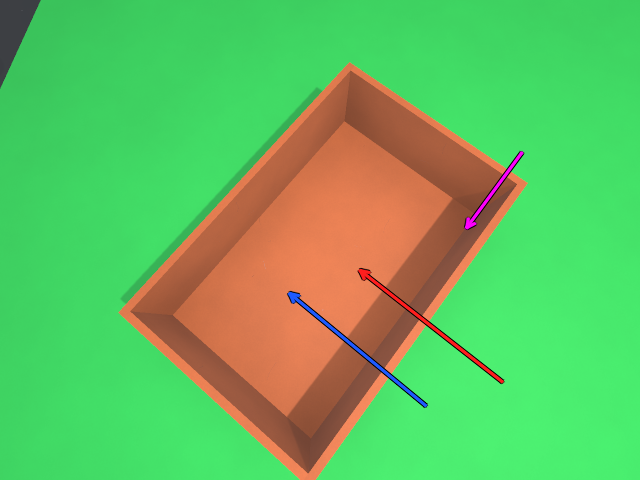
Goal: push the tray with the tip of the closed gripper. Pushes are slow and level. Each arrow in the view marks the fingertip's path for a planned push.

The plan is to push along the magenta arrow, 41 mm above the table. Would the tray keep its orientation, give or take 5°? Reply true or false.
false
